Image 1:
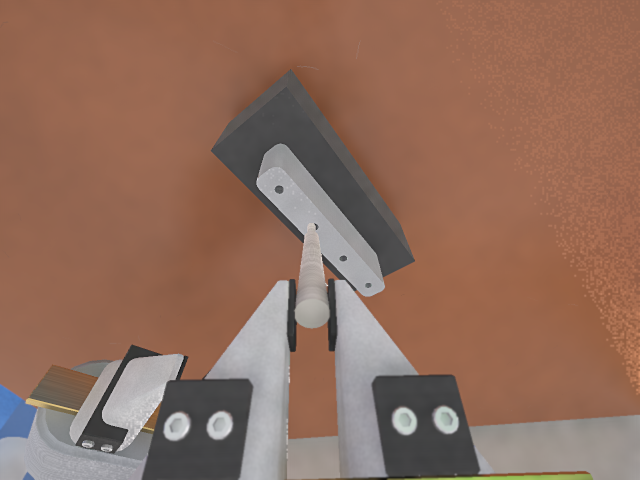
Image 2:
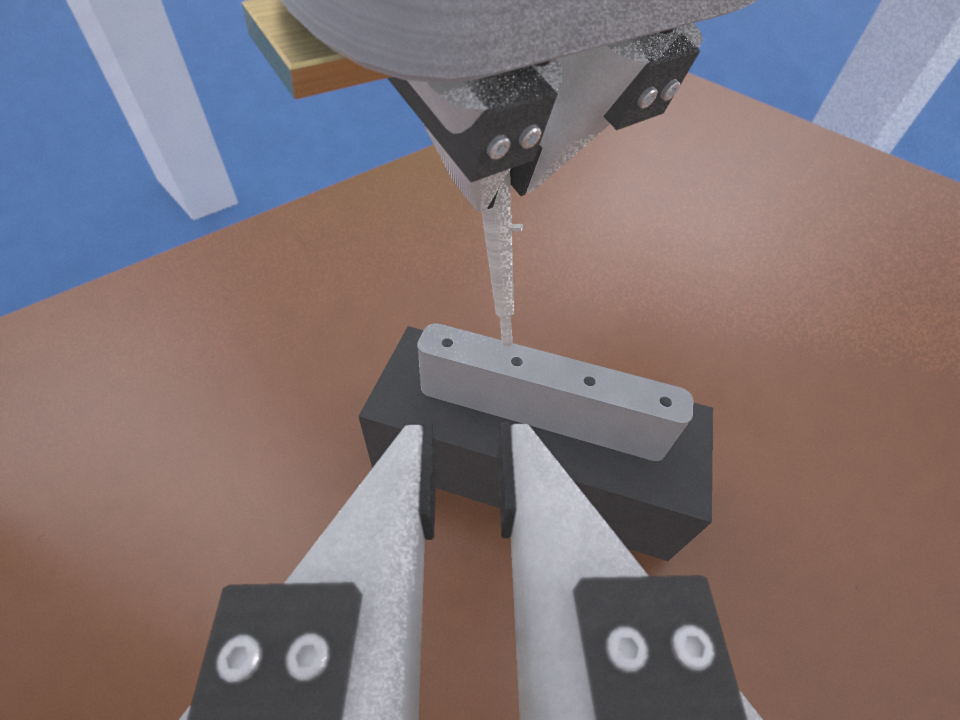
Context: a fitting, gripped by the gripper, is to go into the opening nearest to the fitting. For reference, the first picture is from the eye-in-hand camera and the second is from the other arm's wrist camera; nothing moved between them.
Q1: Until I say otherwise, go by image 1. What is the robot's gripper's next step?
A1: Tilt the fitting's rear end 15° farther from the camera, pivoting on its leading end. Move the fitting 1.4 mm right and 5.0 mm farther from the camera. Then guide it straight in.

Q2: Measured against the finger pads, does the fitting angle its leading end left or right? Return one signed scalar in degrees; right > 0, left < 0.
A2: 0

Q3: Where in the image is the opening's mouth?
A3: [314, 227]

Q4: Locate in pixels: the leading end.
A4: [311, 226]

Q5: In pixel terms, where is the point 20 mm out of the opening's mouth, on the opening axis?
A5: [314, 251]

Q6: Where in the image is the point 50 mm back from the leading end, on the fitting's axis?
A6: [311, 276]

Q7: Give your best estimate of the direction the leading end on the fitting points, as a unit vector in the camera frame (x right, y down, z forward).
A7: [-0.03, -0.40, 0.92]

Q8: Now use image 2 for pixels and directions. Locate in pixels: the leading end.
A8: [507, 344]

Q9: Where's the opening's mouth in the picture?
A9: [516, 361]

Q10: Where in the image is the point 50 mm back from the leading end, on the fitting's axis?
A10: [496, 218]

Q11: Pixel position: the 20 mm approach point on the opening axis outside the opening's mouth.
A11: [522, 326]

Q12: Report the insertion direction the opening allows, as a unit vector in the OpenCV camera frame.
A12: [-0.05, 0.62, 0.78]

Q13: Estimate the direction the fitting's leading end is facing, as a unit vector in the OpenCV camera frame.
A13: [0.10, 0.77, 0.63]

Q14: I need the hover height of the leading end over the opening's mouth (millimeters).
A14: 6.3 mm

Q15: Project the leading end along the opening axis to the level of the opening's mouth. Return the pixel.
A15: [506, 354]

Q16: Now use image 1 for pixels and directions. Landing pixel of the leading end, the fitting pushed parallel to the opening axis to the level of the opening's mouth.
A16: [311, 219]
